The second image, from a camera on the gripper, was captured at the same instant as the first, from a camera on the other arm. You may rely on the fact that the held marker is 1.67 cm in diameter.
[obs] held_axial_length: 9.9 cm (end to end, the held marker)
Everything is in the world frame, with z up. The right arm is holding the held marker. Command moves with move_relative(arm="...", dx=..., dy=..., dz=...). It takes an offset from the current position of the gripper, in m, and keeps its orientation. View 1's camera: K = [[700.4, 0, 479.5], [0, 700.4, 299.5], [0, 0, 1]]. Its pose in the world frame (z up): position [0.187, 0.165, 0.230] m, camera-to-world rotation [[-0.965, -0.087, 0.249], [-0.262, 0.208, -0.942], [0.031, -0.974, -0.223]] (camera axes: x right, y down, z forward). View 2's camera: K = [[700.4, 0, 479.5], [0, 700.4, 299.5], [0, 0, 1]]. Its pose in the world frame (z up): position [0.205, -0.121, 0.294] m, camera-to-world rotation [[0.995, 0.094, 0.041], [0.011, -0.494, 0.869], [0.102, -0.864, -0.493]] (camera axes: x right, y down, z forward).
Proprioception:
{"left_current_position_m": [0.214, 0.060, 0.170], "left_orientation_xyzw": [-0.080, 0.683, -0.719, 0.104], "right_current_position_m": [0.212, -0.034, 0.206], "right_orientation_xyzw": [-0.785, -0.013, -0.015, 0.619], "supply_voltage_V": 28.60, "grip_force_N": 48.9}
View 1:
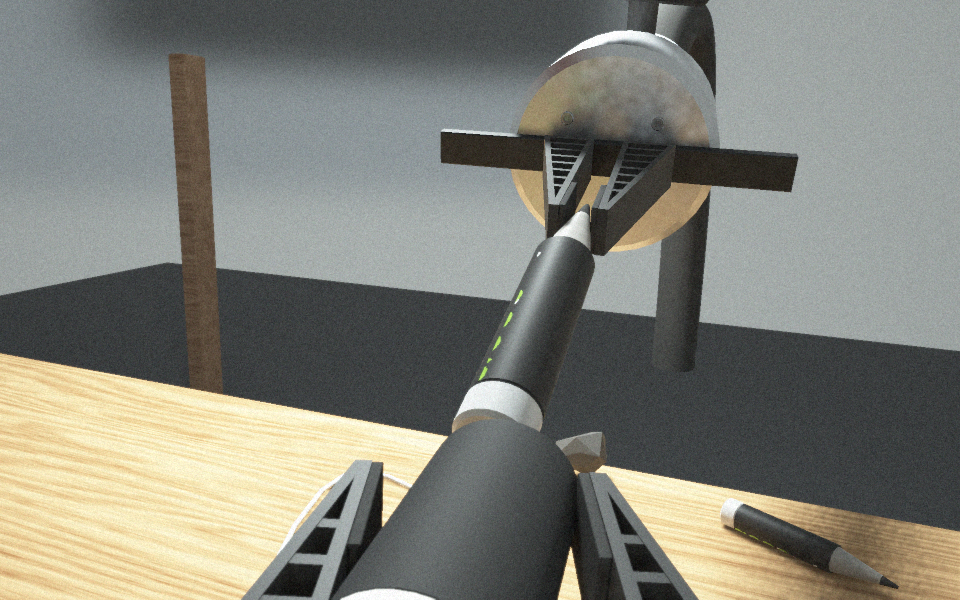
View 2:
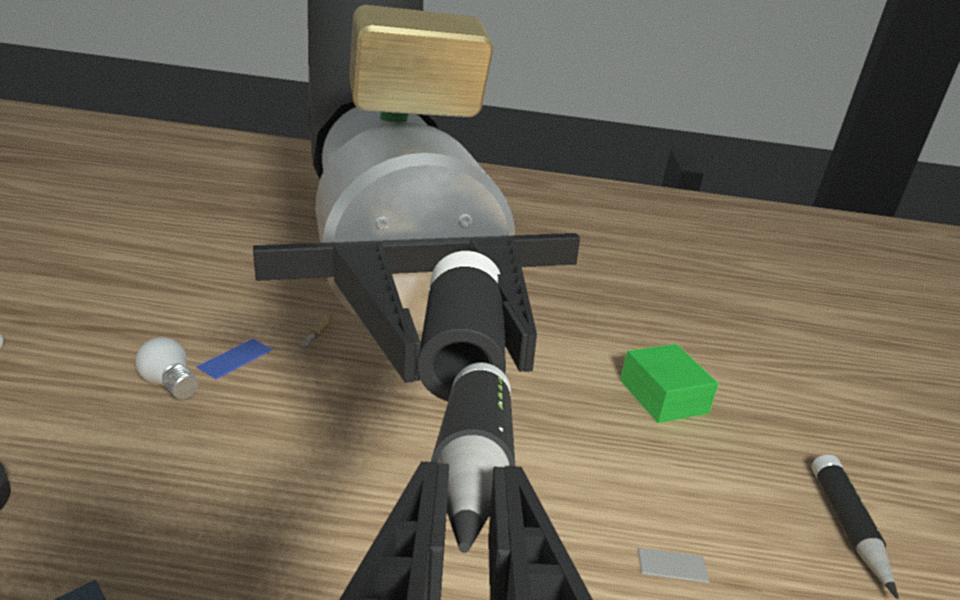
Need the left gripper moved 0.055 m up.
move_relative(arm="left", dx=0.000, dy=0.000, dz=0.055)
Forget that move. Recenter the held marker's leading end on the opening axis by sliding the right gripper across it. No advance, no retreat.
move_relative(arm="right", dx=-0.006, dy=0.000, dz=-0.001)
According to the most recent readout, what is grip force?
48.9 N
